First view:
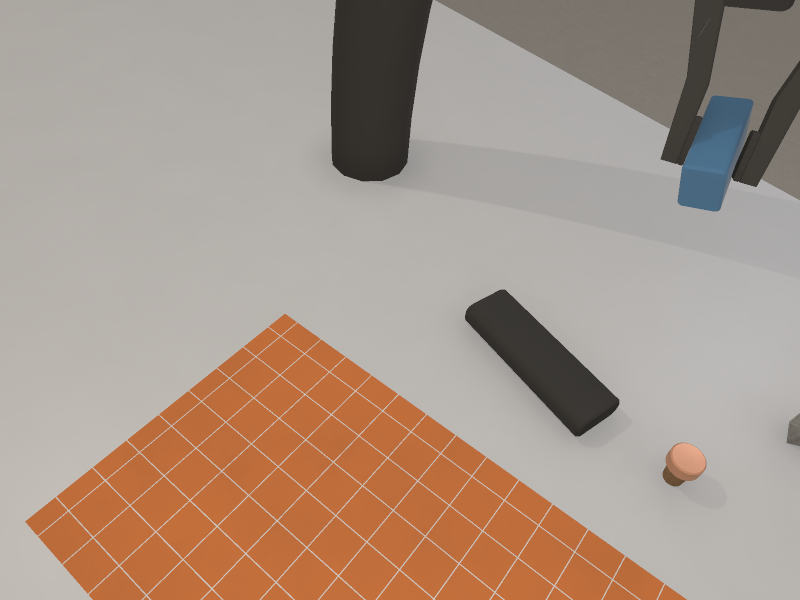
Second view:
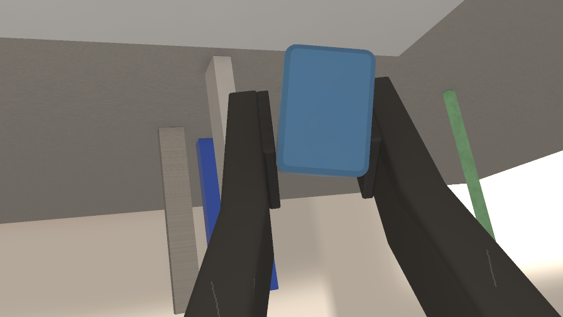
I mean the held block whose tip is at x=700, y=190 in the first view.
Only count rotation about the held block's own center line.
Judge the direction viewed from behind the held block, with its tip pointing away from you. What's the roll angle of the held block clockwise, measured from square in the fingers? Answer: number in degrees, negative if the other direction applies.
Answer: 10

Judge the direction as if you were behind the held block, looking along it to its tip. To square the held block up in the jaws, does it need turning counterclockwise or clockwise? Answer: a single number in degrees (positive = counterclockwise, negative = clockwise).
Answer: 10

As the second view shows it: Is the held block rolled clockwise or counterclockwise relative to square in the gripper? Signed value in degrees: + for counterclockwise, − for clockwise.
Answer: -10

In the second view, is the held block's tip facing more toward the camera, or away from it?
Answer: away

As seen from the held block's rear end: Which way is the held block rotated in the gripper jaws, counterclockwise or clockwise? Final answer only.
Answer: clockwise
